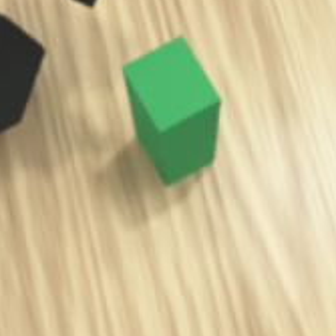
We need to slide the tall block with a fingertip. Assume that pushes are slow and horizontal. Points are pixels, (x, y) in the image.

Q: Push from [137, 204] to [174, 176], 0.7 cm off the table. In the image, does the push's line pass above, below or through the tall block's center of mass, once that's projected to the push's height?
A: Below it

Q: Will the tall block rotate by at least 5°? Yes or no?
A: Yes
